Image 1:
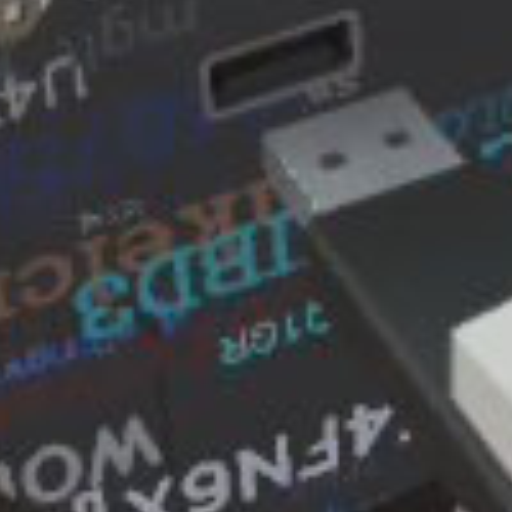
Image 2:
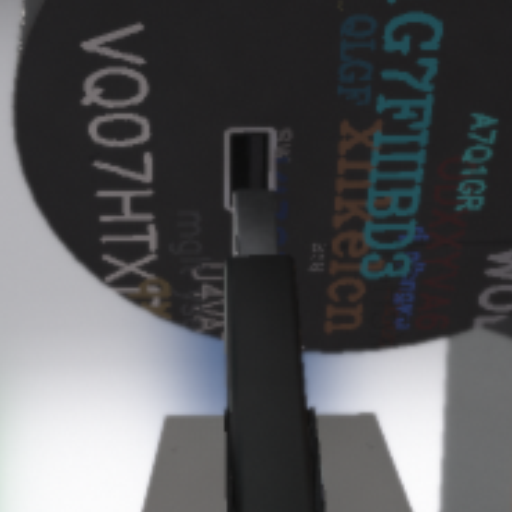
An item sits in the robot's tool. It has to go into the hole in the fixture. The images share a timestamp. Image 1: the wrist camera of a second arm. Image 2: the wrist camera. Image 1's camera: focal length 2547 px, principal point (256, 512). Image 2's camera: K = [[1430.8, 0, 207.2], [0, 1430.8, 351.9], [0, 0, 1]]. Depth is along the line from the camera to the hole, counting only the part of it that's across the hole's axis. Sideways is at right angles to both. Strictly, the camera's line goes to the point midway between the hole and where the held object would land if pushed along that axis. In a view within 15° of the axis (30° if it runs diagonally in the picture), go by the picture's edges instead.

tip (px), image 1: (334, 132)
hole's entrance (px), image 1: (281, 65)
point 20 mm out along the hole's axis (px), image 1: (393, 209)
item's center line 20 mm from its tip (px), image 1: (452, 285)
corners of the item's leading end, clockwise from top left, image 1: (260, 132), (403, 84), (405, 131), (264, 179)
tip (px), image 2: (253, 225)
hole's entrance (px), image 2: (249, 170)
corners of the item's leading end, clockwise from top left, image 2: (234, 188), (273, 187), (271, 260), (234, 261)
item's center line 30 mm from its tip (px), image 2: (266, 431)
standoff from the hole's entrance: 10 mm
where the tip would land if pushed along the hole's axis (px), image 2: (249, 169)
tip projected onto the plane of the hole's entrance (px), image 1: (282, 65)

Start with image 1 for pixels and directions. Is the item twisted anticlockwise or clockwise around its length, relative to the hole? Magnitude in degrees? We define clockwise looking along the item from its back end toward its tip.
0 degrees

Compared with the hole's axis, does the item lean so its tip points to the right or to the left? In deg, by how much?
0 degrees
